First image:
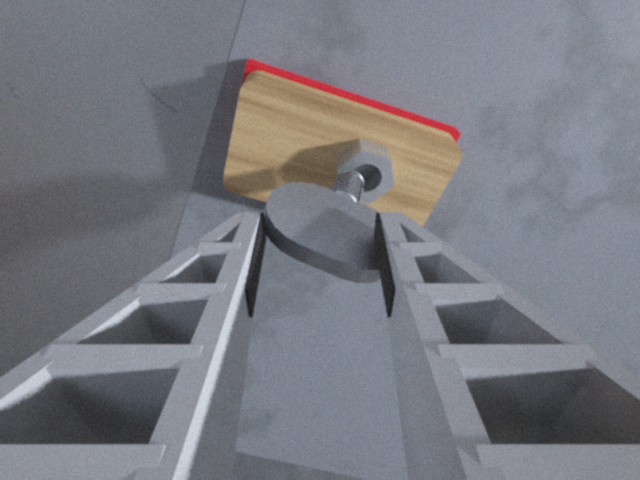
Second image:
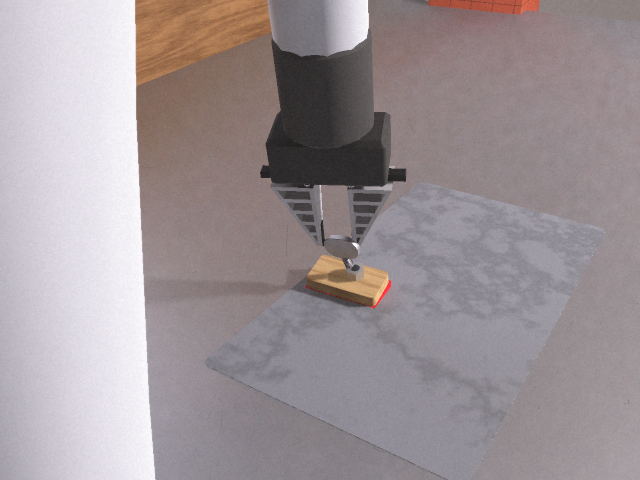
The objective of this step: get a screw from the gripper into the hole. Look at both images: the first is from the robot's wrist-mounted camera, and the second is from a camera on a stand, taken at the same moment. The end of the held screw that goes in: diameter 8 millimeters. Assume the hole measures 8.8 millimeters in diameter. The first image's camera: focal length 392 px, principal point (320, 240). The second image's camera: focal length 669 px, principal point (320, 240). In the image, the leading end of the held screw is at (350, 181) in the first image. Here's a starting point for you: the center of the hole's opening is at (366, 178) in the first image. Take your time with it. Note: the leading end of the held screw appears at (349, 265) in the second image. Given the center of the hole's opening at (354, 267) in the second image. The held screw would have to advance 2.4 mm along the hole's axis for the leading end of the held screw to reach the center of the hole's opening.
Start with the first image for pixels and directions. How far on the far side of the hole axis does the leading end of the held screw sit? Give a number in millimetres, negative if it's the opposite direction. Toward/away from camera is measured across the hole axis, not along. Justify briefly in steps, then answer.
The first image: tip at (350, 181), hole at (366, 178)
The second image: tip at (349, 265), hole at (354, 267)
Let g be the gap along the axis, d the offset away from the first image's camera, and s the offset to the right in the first image
s ≈ -4.5 mm
In the first image it looks 0.0 mm out along the axis: 0.47 g + 0.88 d + 0.04 s = 0.0
In the second image it looks 2.3 mm out along the axis: 0.73 g - 0.68 d + 0.03 s = 2.3
Solving: g = 2.4 mm, d = -1.1 mm
Answer: -1.1
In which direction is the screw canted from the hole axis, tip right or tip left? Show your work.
Tip at (350, 181)
30 mm back along its center line: (325, 249)
If it were straight, that would be at (358, 248)
The difference has a component of 33.2 px left
At about 4.58 px/mm, that's 33.2 / 4.58 = 7.2 mm
Its tail end leans asin(7.2 / 30) = 14° that way, so its tip points right
Answer: Right
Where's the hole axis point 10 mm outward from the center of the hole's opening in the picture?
(369, 196)
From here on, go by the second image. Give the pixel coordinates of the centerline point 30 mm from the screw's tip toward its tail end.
(339, 240)
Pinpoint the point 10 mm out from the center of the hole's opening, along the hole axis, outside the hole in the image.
(354, 259)
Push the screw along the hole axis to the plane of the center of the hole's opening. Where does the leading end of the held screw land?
(349, 267)
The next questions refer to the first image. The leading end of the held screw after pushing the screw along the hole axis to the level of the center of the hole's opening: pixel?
(349, 177)
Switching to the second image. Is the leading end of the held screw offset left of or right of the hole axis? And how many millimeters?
Left, 4.6 mm
